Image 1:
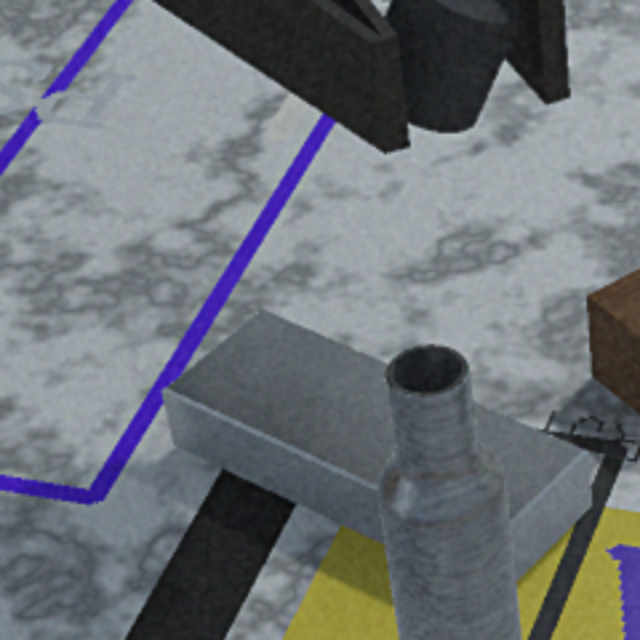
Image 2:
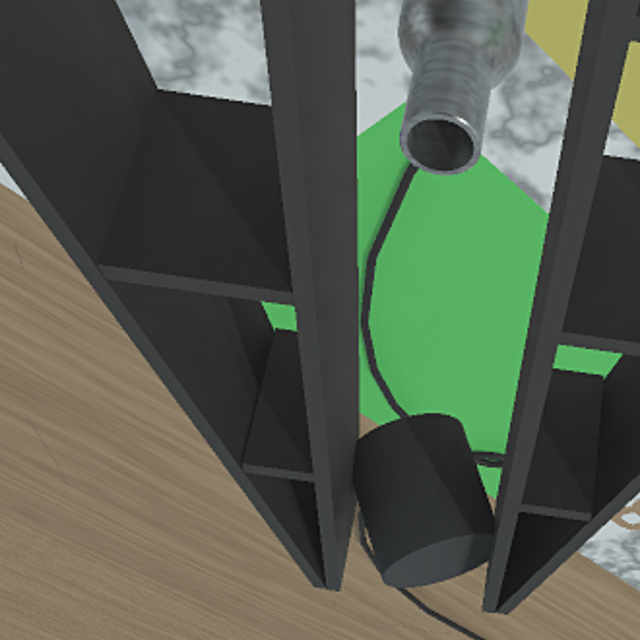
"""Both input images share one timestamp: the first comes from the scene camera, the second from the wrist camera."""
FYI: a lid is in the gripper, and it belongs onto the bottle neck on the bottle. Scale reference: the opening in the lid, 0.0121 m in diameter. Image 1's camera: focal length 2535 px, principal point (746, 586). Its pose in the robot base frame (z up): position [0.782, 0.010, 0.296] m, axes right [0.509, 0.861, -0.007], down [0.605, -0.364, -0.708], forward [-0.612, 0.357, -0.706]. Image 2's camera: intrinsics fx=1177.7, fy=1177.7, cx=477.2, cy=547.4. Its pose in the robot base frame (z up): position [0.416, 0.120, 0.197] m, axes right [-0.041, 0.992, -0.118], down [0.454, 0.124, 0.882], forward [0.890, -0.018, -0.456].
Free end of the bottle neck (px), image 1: (427, 370)
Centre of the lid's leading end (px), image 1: (419, 97)
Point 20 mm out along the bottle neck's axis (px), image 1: (412, 251)
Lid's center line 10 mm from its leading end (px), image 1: (448, 28)
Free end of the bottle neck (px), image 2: (440, 145)
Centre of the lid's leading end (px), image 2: (404, 443)
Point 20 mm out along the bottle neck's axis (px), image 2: (419, 258)
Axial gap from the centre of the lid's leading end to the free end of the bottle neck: 45 mm
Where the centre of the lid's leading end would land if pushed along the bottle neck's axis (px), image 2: (451, 169)
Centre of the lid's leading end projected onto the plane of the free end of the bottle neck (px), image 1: (452, 383)

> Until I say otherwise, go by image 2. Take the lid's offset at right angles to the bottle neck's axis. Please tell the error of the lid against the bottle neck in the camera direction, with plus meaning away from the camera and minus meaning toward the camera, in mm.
+4 mm

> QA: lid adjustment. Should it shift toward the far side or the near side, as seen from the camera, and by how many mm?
Near side, 4 mm

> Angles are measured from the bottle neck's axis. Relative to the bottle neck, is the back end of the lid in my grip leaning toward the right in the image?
Yes

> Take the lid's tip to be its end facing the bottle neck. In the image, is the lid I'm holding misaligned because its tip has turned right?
No

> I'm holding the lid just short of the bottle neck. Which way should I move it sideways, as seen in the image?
Left.

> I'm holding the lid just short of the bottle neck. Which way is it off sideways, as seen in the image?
Right.

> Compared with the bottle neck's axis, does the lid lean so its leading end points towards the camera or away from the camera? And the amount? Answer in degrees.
Towards, 5°
